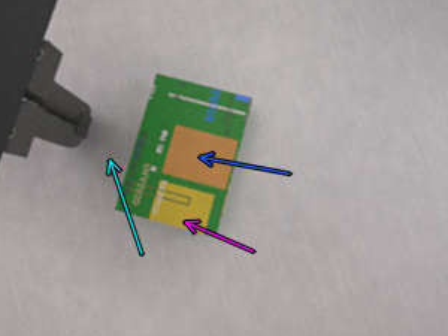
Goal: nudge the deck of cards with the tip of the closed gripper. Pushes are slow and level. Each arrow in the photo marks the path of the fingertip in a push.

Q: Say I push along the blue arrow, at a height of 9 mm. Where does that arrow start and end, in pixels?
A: From [290, 173] to [200, 157]

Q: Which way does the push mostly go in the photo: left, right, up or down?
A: left

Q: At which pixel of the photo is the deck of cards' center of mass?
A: [186, 154]

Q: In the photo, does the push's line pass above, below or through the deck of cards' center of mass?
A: Through it

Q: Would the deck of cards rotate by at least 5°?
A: No.
